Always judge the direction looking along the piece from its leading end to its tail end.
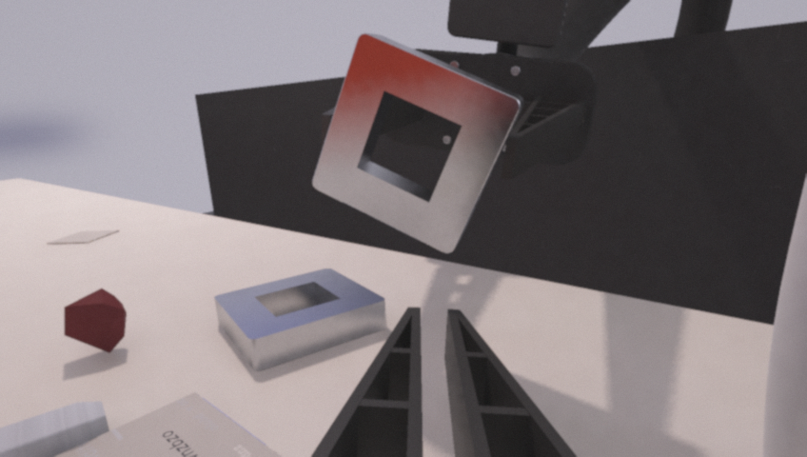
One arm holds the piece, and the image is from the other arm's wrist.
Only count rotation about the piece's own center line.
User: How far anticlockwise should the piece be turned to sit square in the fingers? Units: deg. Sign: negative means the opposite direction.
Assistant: 17
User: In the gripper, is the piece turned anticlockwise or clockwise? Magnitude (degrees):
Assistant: Clockwise, 17 degrees
